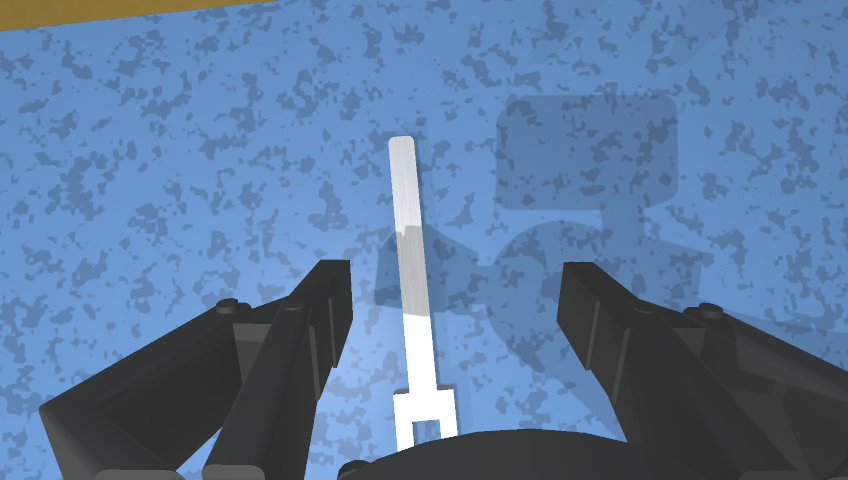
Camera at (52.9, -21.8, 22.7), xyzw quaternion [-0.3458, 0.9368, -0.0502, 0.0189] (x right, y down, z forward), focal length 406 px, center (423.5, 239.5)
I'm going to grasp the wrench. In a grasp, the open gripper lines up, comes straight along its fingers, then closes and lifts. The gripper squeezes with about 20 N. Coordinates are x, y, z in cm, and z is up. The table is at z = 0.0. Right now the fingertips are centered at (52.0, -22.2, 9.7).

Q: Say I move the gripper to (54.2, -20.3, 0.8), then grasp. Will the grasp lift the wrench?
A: Yes

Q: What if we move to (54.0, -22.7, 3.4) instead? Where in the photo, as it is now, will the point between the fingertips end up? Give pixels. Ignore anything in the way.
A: (419, 253)

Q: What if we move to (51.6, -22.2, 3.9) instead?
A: (451, 293)

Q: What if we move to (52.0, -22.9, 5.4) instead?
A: (457, 277)

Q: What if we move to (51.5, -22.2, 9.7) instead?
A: (466, 300)

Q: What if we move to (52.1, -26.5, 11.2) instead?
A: (551, 174)

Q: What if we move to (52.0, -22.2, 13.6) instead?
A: (469, 294)

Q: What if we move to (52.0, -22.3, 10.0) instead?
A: (456, 289)

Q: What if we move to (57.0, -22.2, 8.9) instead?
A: (341, 194)
